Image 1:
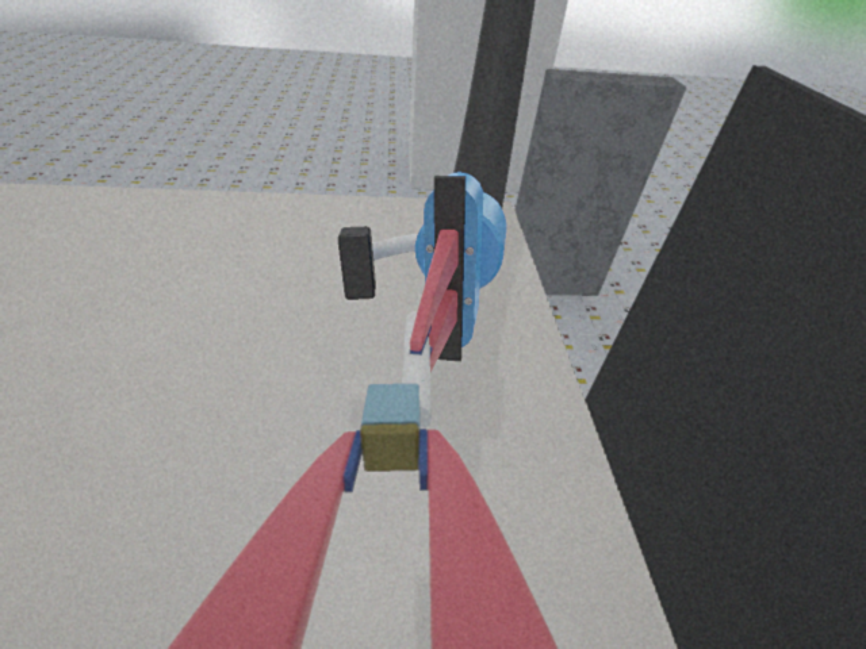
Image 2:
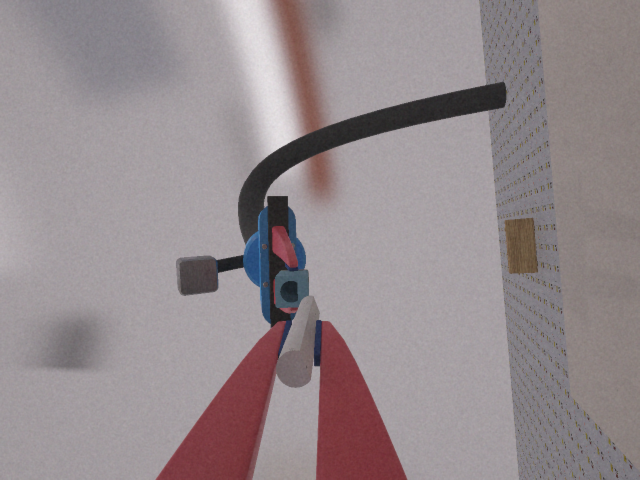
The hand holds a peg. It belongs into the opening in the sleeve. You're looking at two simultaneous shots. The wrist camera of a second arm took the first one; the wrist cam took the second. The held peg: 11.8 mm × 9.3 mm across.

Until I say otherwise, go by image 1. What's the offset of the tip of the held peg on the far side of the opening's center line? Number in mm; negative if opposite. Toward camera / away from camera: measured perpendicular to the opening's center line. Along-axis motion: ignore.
10
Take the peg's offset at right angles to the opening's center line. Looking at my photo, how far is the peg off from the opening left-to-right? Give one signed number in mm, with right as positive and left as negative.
+8 mm
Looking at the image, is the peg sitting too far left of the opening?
No
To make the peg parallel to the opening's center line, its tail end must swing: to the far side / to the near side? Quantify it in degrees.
far side, 2°
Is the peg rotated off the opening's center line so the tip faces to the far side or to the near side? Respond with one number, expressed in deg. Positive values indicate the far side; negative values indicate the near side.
2
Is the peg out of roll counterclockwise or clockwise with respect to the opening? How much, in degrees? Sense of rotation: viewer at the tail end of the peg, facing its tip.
counterclockwise, 20°
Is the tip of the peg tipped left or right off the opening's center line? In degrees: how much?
0°
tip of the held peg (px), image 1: (415, 418)
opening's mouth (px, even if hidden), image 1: (394, 404)
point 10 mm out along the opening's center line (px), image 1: (396, 387)
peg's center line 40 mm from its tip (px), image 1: (416, 359)
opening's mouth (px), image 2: (291, 291)
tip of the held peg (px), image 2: (310, 306)
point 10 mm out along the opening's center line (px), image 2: (289, 295)
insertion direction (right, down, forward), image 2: [0.00, -0.05, 1.00]
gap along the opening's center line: 5 mm
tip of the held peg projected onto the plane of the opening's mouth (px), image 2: (311, 304)
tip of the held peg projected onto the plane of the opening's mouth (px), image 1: (415, 428)
